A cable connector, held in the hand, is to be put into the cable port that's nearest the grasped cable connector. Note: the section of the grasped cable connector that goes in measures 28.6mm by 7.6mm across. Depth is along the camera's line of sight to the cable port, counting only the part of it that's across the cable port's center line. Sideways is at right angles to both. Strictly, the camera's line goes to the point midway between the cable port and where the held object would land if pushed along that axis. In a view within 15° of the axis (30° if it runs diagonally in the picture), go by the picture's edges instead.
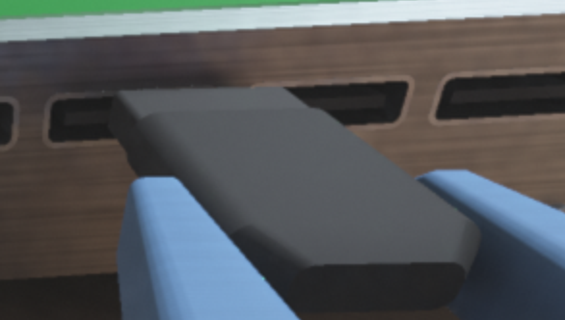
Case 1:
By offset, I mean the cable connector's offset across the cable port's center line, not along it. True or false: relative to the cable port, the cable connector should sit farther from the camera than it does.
False
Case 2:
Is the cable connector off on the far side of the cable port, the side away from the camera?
Yes
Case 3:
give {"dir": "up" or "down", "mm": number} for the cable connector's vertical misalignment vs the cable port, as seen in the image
{"dir": "up", "mm": 7.3}
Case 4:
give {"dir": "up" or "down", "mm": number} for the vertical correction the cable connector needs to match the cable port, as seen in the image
{"dir": "down", "mm": 7.3}
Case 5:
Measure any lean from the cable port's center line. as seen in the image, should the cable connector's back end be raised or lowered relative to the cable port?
it should be raised.
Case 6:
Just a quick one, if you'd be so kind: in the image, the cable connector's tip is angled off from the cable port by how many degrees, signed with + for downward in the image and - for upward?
-6°
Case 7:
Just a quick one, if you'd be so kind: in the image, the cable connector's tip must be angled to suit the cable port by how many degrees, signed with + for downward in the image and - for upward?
+6°
